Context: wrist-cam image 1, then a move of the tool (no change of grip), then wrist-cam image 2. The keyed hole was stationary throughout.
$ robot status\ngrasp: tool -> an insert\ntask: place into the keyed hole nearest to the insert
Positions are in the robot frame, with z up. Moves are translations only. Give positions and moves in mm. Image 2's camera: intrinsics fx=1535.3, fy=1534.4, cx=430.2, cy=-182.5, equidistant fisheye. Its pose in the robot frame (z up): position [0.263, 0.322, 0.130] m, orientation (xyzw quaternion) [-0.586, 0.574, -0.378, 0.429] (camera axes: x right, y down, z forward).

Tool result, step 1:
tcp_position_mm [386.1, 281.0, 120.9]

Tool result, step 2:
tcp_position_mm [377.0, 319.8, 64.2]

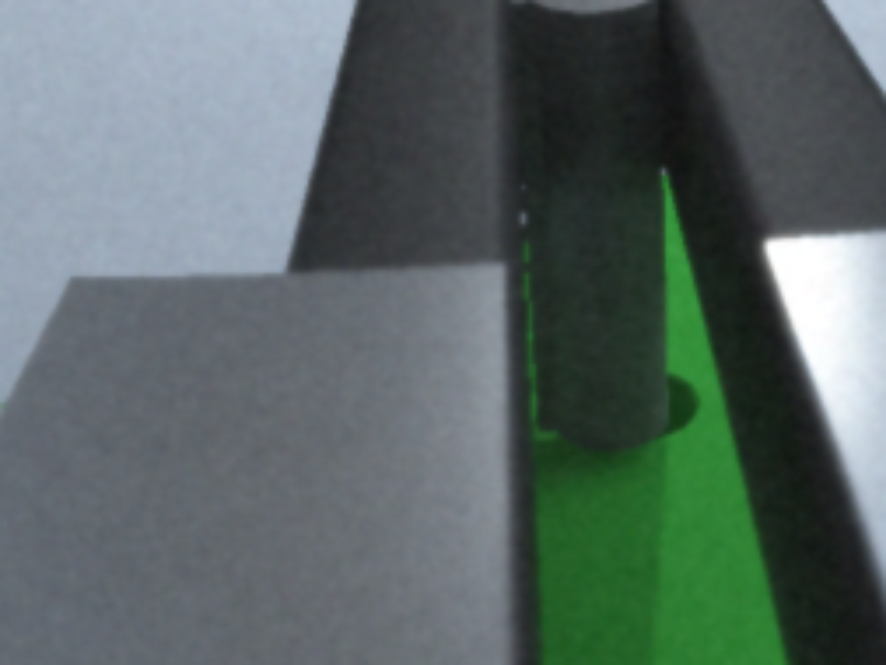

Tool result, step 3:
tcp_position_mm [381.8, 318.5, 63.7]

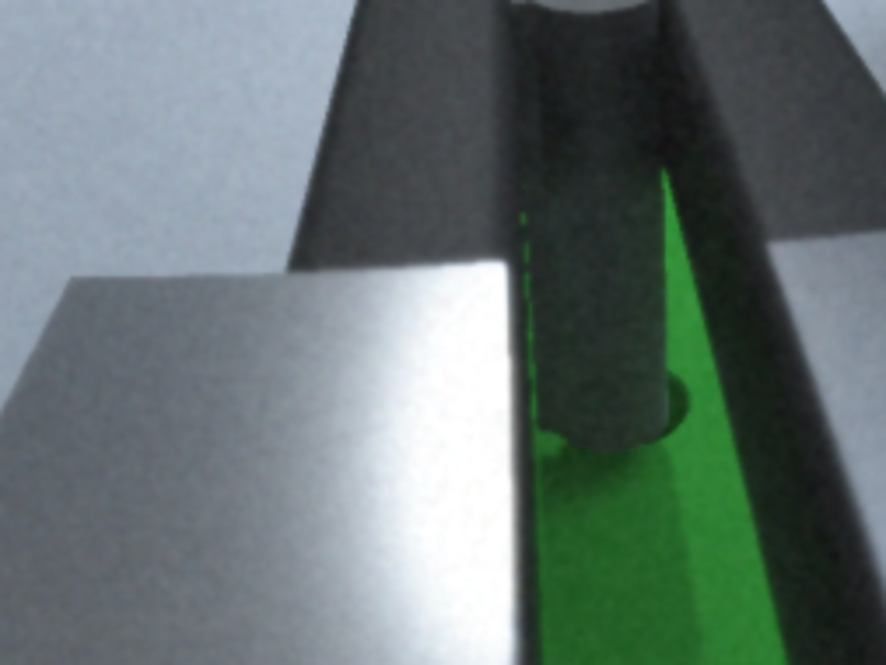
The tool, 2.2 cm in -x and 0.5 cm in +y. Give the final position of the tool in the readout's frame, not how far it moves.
[359.8, 323.5, 63.7]
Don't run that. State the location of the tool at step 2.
[377.0, 319.8, 64.2]
